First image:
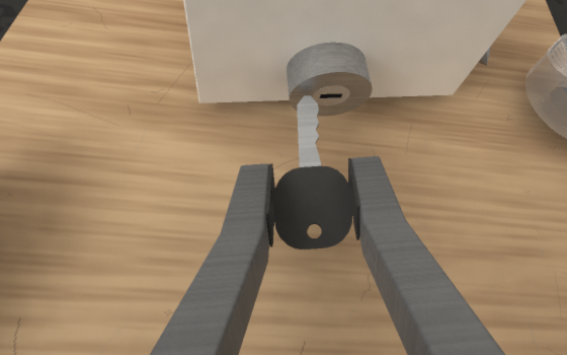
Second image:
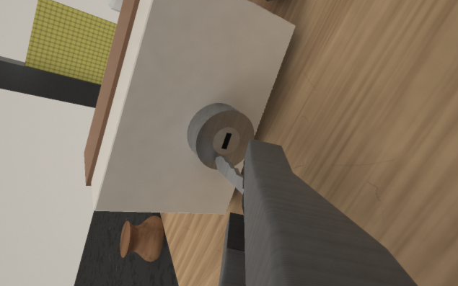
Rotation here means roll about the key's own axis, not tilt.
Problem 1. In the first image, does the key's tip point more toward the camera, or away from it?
away
